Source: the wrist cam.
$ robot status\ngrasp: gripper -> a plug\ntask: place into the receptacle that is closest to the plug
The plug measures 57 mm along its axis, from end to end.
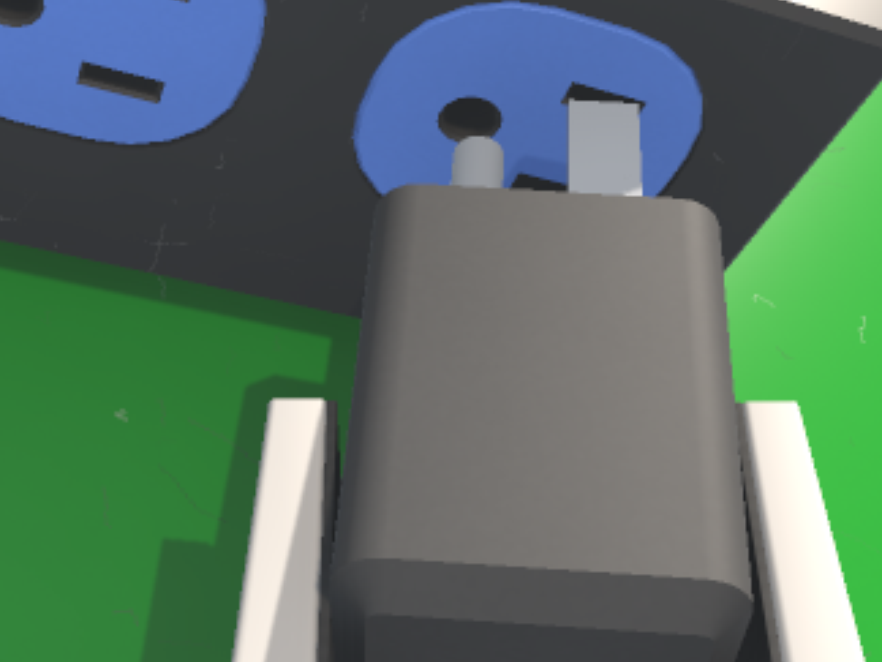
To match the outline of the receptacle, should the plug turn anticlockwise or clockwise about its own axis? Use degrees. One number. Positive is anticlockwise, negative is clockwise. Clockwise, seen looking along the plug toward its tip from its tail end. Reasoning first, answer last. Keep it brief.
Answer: Across its tip, its midline runs from x=454, y=150 to x=627, y=160
Matched to the receptacle, that would run from x=460, y=129 to x=619, y=181
So it's rolled about 19° anticlockwise
Answer: -19
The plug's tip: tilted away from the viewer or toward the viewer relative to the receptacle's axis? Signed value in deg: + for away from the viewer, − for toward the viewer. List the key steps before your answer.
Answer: If it were straight, the plug would be seen about 46° from end-on
It's seen about 41° from end-on
Its tail end leans 46 - 41 = 5° toward the viewer, so its tip points away from the viewer
Answer: +5
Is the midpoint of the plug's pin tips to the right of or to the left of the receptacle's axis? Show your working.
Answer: Tip at x=540, y=155, receptacle at x=526, y=135
Gap along the axis ≈ 3.3 mm
Pushed straight in, it lands at x=539, y=130
Its miss has a component of 12.8 px to the right
Scale that way ≈ 10.45 px/mm
Offset = 12.8 / 10.45 = 1.2 mm
Answer: right
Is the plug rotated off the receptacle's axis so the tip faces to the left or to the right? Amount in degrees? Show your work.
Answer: Tip at x=540, y=155
50 mm back along its center line: x=531, y=607
If it were straight, that would be at x=573, y=636
The difference has a component of 40.1 px to the left
At about 13.44 px/mm, that's 40.1 / 13.44 = 3.0 mm
Its tail end leans asin(3.0 / 50) = 3° that way, so its tip points to the right
Answer: 3 degrees right
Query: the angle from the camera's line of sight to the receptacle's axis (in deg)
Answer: 45
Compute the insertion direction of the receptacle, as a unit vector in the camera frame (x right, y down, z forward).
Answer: [0.00, -0.83, 0.56]
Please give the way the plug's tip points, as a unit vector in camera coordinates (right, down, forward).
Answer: [0.07, -0.77, 0.63]
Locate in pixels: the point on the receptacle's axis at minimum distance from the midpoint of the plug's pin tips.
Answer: x=528, y=160
